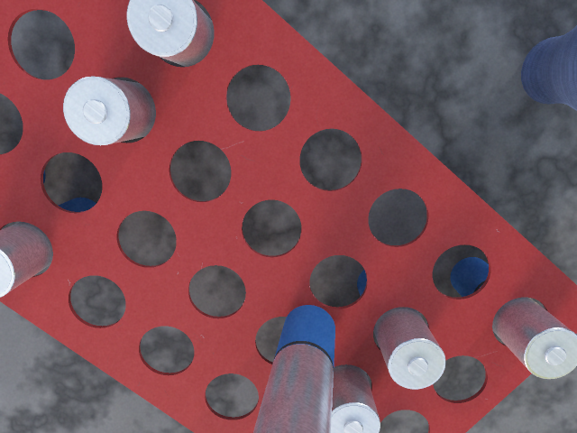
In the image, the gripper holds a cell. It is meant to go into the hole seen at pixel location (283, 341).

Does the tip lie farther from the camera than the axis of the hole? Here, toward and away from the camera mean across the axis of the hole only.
No

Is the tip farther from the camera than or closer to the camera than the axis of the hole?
Closer

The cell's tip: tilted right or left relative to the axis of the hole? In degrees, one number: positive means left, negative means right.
-7

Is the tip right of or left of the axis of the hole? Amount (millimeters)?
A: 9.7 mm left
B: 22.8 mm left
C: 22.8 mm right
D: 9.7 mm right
D

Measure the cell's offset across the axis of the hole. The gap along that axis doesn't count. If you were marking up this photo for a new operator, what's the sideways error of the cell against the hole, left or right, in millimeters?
Right, 9.7 mm

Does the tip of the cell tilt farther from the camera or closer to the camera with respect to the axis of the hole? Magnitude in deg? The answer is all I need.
0°

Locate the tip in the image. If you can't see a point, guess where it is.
(309, 328)

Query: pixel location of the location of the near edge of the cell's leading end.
(309, 304)

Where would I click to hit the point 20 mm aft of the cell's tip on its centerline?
(304, 359)

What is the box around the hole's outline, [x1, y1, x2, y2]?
[255, 316, 311, 366]

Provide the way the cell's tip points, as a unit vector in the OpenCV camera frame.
[0.13, -0.24, 0.96]

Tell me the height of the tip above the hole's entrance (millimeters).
2.1

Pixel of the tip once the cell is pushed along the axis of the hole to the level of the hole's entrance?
(309, 325)

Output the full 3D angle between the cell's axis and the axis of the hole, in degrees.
7
